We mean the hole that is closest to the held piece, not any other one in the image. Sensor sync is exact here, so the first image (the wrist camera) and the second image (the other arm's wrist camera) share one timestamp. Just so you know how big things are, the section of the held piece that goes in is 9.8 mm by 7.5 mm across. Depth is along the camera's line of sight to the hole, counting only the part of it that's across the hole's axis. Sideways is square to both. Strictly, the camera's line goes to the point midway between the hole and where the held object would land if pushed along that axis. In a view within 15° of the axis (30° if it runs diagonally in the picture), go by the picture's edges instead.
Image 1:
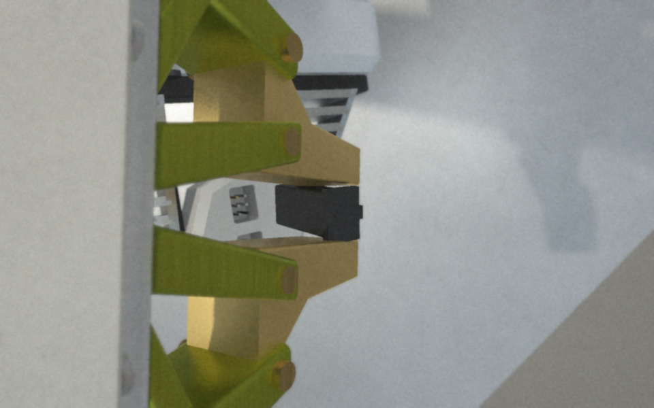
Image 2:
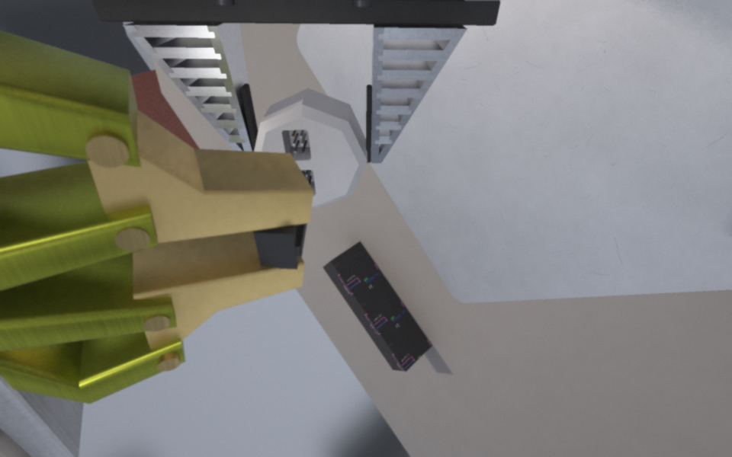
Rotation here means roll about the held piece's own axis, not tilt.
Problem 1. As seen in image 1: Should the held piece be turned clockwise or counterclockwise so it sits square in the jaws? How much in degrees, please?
Clockwise, 7.1°

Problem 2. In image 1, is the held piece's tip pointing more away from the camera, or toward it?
Away

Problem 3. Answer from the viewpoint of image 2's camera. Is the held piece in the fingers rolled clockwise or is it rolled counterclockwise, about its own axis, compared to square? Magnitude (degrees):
Counterclockwise, 7.1°
